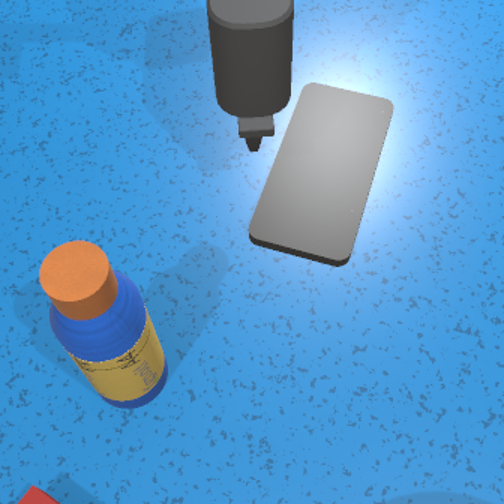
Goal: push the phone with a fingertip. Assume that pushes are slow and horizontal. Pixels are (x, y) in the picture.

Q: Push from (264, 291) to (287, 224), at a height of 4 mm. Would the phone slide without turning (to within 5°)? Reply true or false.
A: true
